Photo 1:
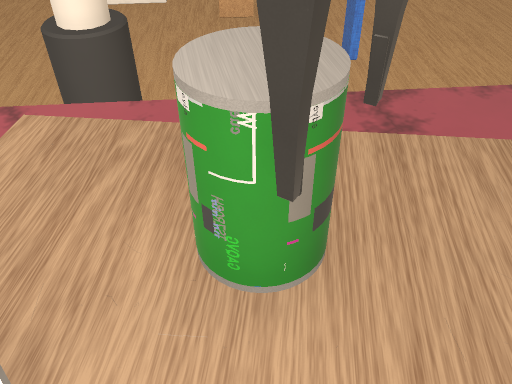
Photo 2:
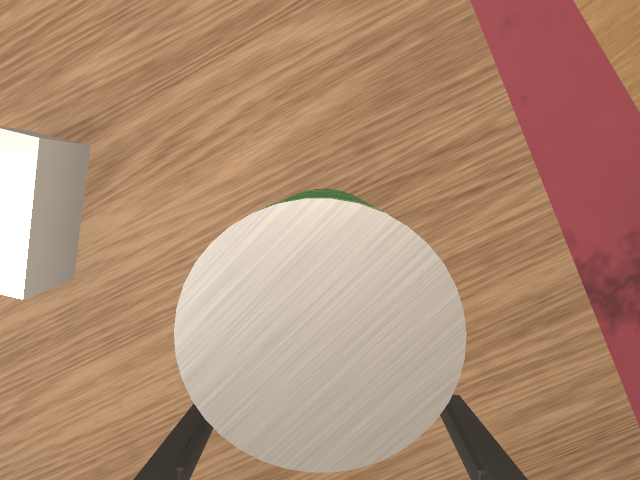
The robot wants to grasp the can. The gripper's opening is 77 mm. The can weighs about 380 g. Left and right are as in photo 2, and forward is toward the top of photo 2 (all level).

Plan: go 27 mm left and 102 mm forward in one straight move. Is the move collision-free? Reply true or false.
false
